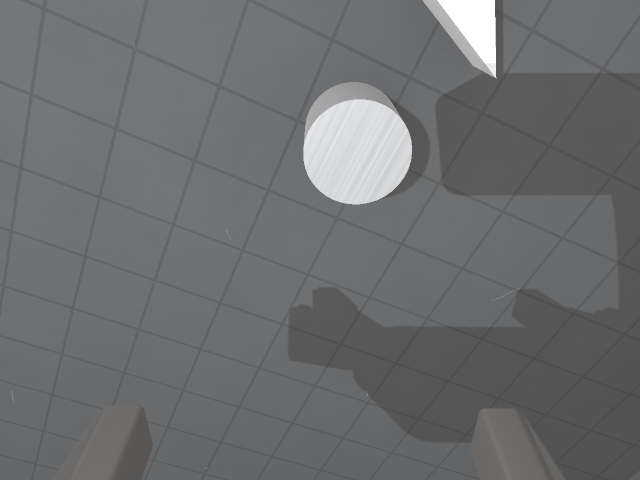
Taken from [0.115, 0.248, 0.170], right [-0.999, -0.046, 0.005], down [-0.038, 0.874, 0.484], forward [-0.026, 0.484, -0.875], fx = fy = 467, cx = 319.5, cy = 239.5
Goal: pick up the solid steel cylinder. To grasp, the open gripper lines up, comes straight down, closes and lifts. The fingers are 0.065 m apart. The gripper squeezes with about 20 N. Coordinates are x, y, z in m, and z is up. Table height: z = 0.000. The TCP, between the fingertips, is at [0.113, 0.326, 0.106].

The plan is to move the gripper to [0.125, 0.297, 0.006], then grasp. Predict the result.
A finger hits the solid steel cylinder on the way in.
